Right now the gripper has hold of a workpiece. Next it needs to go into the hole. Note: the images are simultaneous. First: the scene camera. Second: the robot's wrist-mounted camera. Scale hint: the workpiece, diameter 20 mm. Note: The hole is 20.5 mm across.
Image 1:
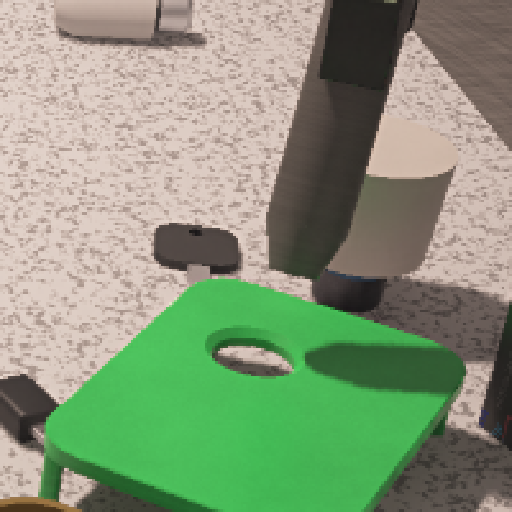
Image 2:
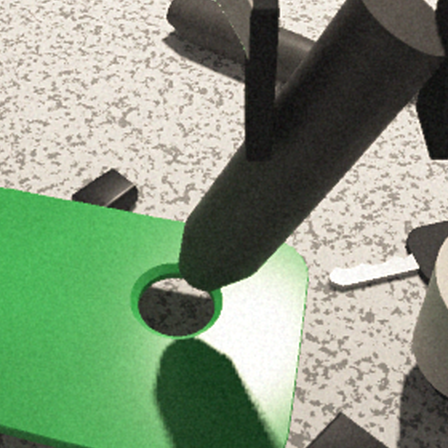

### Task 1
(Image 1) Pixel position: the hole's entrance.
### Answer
(254, 351)

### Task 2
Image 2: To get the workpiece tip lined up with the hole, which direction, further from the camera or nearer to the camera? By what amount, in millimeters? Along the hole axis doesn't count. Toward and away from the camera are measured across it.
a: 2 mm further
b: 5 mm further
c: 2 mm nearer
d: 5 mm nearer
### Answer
b

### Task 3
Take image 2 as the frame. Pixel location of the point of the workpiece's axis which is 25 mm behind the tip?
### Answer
(250, 209)

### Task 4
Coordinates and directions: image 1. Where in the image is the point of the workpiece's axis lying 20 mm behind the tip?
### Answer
(315, 193)

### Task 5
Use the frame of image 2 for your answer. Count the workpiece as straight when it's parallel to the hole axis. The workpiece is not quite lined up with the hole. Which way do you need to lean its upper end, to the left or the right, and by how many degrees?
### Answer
To the left, 22°

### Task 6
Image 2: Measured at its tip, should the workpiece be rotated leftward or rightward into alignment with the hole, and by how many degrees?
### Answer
Rightward, 22°

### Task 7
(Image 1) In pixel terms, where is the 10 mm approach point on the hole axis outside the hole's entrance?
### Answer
(261, 316)

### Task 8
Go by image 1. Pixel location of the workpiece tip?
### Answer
(293, 273)

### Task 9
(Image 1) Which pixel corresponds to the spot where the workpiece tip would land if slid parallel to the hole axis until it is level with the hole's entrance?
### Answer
(278, 346)

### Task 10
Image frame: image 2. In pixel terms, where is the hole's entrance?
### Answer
(176, 299)

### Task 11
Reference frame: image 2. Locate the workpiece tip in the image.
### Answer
(201, 269)

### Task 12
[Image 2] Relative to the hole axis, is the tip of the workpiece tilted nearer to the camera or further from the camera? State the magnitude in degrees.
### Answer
further, 1 deg

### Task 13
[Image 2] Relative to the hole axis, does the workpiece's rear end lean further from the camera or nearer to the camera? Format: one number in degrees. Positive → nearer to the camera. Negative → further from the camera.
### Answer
+1

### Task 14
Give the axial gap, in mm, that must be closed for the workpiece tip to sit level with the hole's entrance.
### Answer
20 mm

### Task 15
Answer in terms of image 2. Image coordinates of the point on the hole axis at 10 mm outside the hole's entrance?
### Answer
(177, 277)

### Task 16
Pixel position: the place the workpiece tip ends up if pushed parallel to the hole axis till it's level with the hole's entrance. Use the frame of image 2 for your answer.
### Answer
(197, 315)

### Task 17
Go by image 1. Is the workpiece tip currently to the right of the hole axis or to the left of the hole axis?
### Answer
right

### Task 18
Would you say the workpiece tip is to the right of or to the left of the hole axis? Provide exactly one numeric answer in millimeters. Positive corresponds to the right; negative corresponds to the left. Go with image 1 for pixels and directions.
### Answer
+5

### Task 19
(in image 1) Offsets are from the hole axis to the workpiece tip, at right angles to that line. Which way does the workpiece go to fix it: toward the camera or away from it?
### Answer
Toward the camera, 5 mm.
